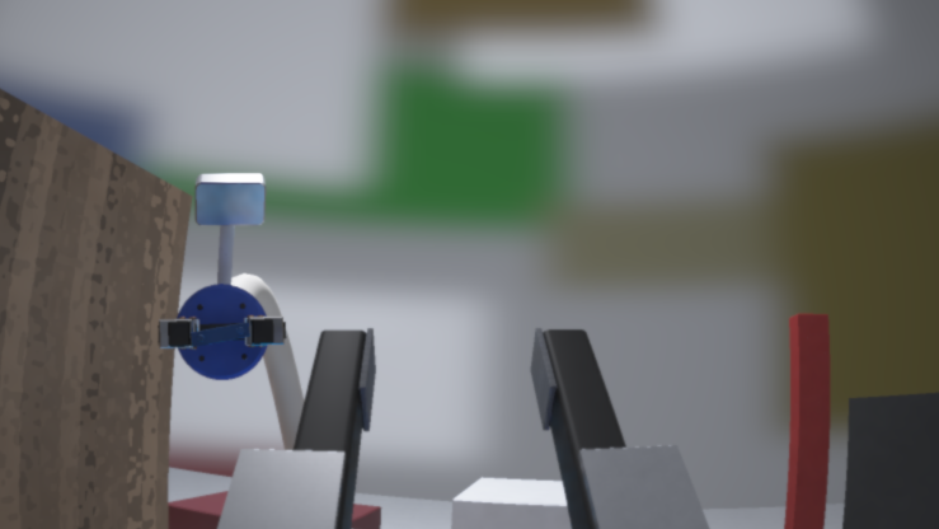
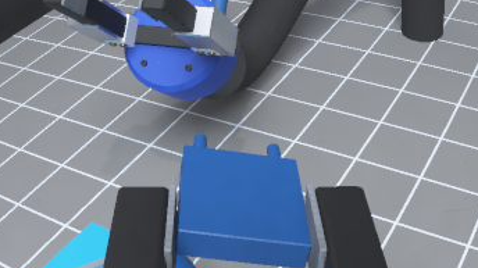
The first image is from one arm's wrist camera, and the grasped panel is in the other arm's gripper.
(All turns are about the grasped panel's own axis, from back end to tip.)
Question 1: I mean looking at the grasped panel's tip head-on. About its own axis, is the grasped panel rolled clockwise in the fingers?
No

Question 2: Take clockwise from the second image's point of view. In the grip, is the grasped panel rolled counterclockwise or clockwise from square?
Clockwise

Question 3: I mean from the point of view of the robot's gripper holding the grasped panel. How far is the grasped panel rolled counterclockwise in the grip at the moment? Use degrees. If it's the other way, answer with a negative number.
-8.8

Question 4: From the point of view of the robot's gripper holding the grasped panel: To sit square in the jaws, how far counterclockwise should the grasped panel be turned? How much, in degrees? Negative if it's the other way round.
8.8
